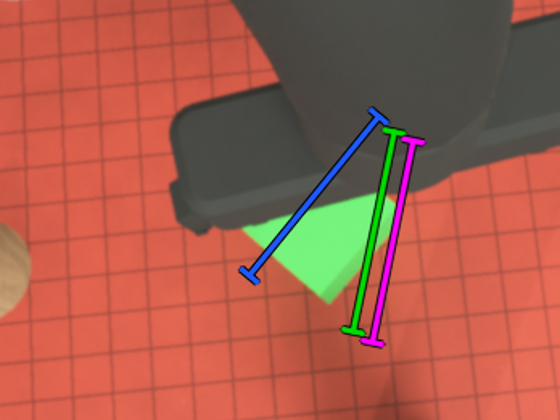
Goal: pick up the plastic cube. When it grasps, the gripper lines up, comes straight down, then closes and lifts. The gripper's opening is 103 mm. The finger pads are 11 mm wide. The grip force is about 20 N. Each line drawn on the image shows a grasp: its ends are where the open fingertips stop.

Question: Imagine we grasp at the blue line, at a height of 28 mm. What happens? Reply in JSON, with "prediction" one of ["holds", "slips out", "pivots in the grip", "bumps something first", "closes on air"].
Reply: {"prediction": "holds"}
